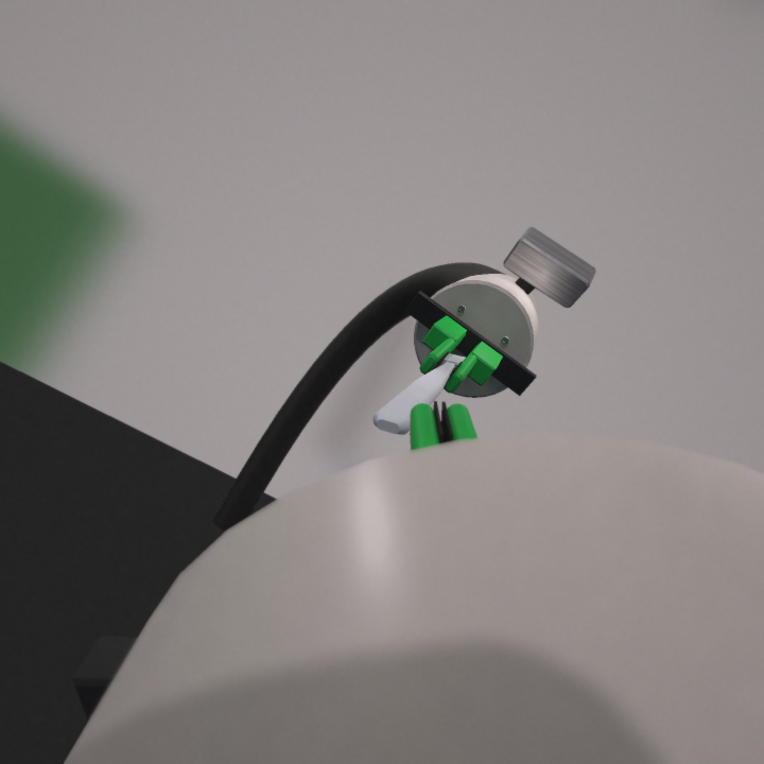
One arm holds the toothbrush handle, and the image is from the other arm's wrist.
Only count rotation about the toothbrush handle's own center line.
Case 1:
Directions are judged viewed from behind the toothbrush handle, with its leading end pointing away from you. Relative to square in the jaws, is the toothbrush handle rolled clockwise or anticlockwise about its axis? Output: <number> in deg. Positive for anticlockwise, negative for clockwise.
-23
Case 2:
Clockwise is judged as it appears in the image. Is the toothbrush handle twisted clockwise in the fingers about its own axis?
no
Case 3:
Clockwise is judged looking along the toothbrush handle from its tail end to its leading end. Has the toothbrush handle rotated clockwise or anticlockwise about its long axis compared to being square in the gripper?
clockwise
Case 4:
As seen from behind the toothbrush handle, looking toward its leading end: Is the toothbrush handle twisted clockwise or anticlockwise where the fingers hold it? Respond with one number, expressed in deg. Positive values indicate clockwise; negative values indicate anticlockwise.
+23
